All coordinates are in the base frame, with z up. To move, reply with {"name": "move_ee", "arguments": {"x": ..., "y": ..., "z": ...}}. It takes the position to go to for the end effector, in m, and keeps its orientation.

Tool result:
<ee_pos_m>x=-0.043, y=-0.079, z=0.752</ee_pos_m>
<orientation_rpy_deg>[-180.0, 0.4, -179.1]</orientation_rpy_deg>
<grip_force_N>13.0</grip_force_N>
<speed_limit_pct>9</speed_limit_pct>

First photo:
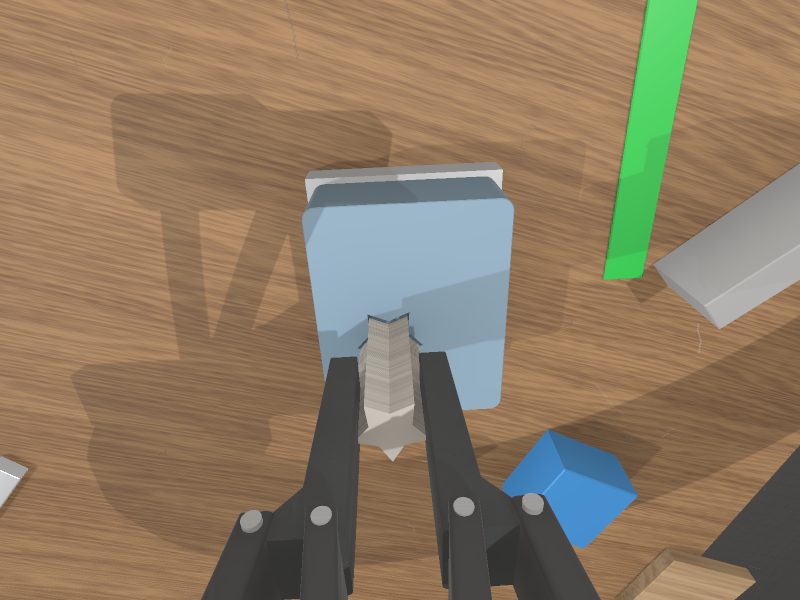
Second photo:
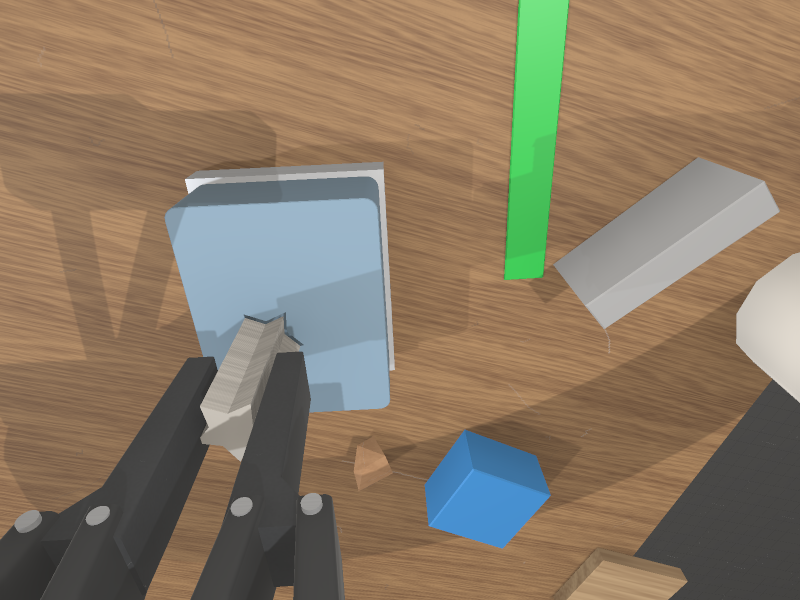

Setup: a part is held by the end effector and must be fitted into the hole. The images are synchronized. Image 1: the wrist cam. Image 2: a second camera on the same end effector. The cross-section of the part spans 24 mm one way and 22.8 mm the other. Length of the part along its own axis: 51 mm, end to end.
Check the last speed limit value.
9%

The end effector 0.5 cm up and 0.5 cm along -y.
{"name": "move_ee", "arguments": {"x": -0.043, "y": -0.084, "z": 0.757}}
